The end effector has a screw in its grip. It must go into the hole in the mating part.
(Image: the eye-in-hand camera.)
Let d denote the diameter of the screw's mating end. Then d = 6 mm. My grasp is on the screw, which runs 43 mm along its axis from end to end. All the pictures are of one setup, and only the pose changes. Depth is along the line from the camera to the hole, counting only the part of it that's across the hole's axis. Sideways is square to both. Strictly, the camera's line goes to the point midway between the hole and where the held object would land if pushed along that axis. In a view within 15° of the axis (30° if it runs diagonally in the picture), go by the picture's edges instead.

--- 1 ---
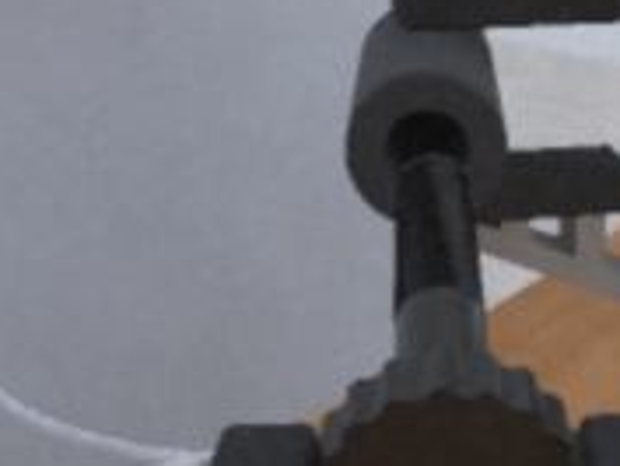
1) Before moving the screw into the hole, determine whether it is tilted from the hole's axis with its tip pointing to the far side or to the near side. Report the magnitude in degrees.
Near side, 5 deg
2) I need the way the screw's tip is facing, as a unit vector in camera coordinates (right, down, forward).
[-0.06, -0.32, 0.95]

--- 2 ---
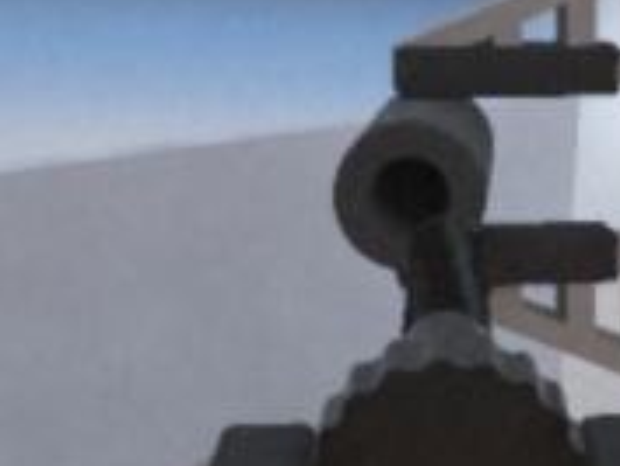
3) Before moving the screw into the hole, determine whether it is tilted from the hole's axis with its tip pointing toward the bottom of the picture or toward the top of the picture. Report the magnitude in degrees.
Up, 4 deg
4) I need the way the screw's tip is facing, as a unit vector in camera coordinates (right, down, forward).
[-0.04, -0.18, 0.98]

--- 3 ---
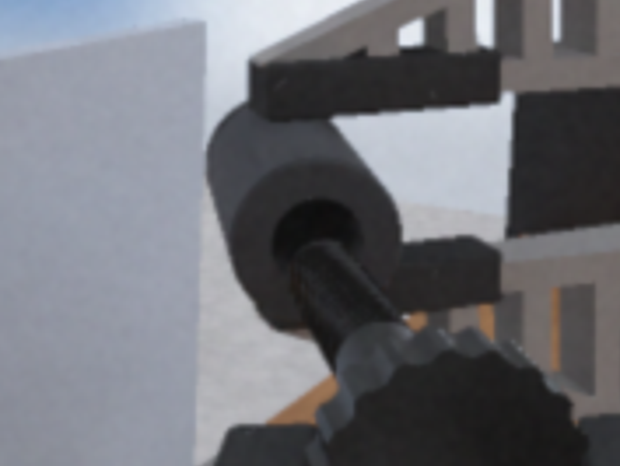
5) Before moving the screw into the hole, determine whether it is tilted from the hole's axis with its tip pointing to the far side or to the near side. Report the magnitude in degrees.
Far side, 1 deg
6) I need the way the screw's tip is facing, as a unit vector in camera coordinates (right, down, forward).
[-0.27, -0.13, 0.95]
